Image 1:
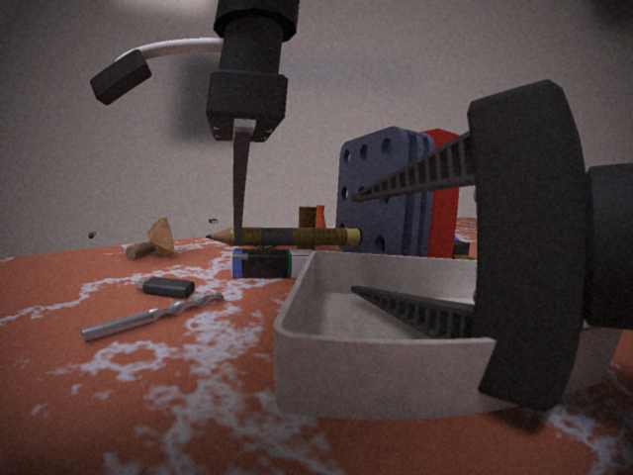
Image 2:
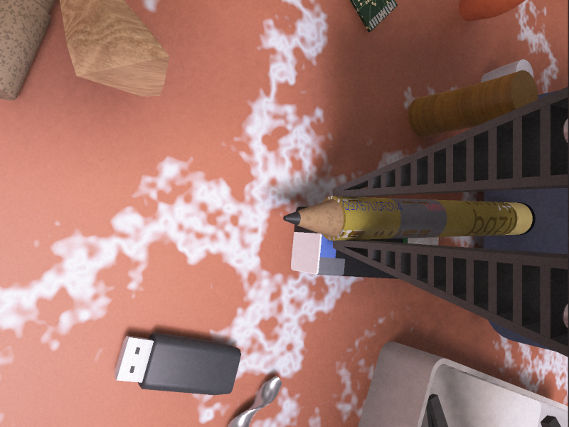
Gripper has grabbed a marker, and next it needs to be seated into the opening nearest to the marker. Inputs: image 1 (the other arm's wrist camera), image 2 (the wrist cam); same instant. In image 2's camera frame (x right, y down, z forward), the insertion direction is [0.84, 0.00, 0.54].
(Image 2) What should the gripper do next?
It's lined up and straight, so push it straight in.

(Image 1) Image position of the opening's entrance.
(358, 236)

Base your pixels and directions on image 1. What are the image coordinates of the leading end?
(357, 236)

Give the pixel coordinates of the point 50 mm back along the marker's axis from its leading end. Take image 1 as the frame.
(307, 236)

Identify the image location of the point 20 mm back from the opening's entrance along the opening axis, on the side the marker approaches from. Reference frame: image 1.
(339, 236)

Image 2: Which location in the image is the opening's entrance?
(518, 218)

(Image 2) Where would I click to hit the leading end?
(517, 218)

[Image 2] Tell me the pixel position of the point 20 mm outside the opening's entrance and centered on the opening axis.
(495, 218)

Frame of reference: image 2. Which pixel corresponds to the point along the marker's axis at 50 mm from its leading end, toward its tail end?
(454, 218)

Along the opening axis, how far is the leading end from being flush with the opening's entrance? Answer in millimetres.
1.1 mm

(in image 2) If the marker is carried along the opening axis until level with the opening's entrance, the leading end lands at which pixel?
(518, 218)

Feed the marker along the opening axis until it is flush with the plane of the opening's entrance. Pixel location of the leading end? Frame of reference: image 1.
(358, 236)

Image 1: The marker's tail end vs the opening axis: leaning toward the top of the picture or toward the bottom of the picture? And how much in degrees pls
0°
